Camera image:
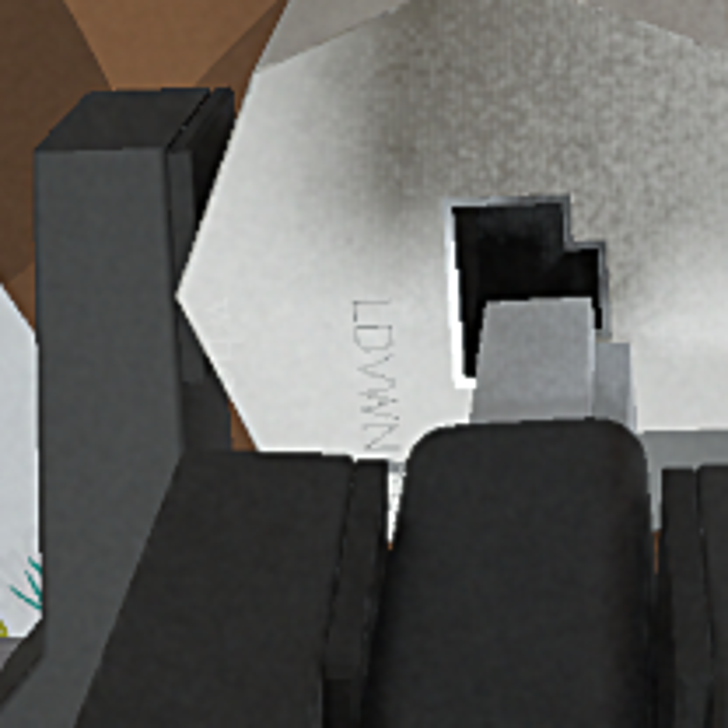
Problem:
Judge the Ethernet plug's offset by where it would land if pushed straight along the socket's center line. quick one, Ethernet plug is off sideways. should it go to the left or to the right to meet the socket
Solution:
to the left
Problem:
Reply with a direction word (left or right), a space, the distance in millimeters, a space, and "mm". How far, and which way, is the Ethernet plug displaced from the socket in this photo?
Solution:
right 2.9 mm
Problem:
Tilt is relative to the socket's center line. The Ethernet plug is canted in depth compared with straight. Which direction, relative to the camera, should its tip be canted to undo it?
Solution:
Away from the camera
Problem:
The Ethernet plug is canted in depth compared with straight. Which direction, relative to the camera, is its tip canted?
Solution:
Toward the camera
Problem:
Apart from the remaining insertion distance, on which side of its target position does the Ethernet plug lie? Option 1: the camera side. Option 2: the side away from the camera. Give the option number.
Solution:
2
